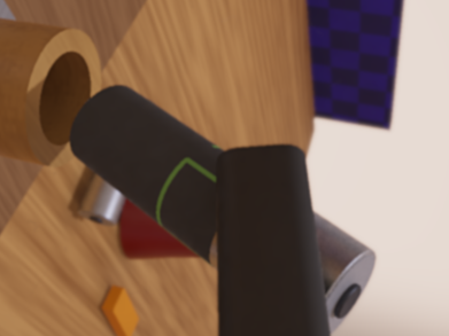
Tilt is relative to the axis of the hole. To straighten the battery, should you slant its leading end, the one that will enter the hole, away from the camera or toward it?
toward
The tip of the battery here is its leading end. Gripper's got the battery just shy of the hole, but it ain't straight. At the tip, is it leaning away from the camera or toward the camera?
Away
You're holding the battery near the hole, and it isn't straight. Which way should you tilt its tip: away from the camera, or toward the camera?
toward
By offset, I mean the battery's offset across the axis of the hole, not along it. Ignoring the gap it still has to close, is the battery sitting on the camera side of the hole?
Yes
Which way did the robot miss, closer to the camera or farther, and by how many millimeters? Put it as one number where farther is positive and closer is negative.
-1.4 mm
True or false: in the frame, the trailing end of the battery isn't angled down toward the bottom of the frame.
False
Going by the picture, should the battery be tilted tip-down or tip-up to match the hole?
tip-down
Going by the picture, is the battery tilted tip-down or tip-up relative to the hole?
tip-up
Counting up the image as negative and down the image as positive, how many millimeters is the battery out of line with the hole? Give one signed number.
+4.2 mm
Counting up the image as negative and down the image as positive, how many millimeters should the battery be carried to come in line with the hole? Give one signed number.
-4.2 mm
